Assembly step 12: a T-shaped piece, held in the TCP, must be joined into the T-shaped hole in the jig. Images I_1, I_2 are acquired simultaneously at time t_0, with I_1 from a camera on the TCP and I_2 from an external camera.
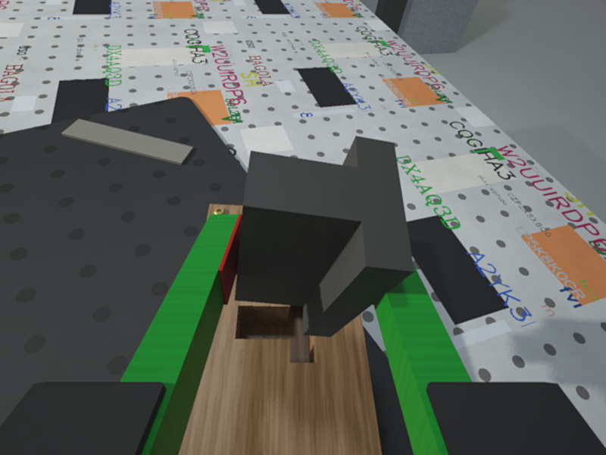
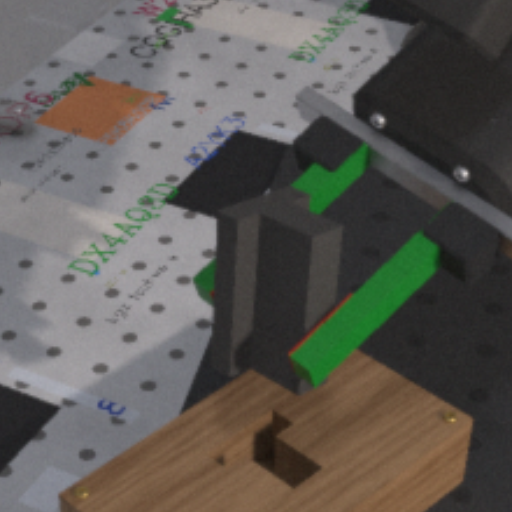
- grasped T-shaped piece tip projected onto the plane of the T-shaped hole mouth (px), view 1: x=278, y=327
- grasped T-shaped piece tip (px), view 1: x=284, y=285
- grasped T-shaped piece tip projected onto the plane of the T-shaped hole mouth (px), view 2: x=275, y=449
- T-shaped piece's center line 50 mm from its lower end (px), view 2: x=289, y=222
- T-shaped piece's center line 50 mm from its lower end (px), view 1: x=324, y=196
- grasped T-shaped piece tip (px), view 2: x=278, y=370
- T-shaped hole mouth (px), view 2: x=273, y=454
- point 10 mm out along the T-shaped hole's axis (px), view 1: x=277, y=311

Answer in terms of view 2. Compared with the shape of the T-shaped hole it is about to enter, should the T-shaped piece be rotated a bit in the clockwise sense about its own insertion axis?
No

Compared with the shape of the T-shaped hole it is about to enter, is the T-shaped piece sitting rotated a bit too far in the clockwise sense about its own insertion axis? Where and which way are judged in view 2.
Yes
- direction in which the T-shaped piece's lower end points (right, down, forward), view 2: [-0.03, 0.83, 0.56]
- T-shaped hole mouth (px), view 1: x=276, y=322

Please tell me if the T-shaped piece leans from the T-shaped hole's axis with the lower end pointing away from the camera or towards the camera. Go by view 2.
towards

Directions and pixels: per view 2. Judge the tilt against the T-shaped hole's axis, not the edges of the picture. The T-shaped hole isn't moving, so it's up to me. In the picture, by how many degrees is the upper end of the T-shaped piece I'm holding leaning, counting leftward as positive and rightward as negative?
-2°

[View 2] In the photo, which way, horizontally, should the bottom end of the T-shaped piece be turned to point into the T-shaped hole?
Right
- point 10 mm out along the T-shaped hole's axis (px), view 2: x=274, y=432

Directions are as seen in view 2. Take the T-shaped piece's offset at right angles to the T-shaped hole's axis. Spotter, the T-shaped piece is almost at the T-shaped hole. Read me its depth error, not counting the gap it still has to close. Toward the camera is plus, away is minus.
-2.3 mm

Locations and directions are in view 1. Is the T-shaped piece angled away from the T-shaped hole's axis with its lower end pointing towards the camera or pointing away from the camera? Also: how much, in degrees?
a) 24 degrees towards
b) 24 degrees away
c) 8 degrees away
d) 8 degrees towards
c

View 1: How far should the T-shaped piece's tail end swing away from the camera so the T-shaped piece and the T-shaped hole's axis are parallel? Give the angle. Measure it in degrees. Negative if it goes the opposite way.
+8
